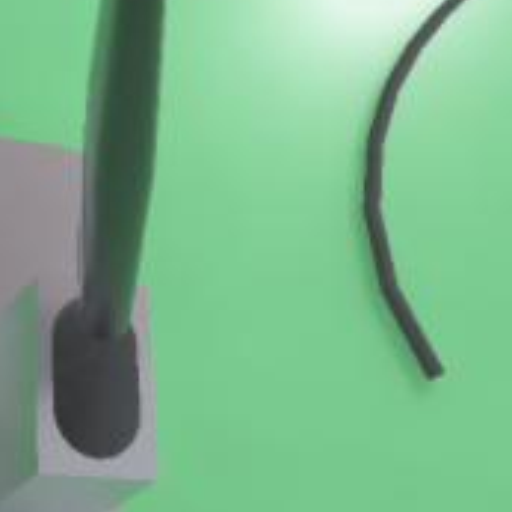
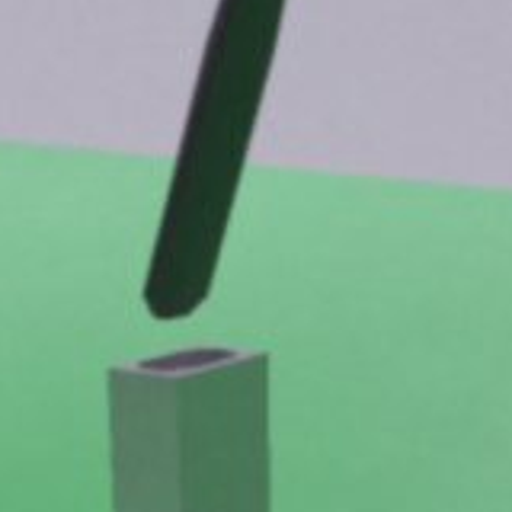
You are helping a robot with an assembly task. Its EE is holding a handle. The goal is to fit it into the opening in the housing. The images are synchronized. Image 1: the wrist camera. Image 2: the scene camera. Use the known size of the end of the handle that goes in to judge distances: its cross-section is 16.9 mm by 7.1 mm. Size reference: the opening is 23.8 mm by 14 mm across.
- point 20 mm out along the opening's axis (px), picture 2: (185, 259)
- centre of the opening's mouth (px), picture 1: (96, 373)
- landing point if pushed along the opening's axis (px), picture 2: (172, 368)
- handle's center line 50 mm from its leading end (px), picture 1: (119, 138)
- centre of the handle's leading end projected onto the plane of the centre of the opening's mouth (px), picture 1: (76, 316)
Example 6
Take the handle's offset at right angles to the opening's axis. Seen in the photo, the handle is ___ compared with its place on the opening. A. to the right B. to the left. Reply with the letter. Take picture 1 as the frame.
B
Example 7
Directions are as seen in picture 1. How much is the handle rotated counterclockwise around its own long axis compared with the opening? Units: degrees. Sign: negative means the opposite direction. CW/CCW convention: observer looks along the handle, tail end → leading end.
1
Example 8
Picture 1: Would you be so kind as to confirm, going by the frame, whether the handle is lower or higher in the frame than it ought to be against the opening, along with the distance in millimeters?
Higher, 8 mm
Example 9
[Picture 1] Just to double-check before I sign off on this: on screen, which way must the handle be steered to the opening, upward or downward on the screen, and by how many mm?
Downward, 8 mm
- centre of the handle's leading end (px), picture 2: (170, 313)
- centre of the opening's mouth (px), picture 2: (188, 359)
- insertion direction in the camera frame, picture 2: [0.05, 0.94, 0.35]
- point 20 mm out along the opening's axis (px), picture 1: (150, 328)
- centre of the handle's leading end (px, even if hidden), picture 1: (102, 290)
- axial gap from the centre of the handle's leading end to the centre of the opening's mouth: 11 mm
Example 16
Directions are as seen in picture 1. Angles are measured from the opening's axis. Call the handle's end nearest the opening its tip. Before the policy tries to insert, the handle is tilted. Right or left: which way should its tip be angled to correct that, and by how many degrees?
Left, 20 degrees
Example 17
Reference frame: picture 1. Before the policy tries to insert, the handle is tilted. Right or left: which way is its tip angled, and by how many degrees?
Right, 20 degrees
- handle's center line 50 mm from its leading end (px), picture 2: (236, 64)
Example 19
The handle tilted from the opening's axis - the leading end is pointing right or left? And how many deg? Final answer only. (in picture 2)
left, 16°
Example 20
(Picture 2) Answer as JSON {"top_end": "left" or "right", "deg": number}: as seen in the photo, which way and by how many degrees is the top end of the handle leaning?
{"top_end": "right", "deg": 16}
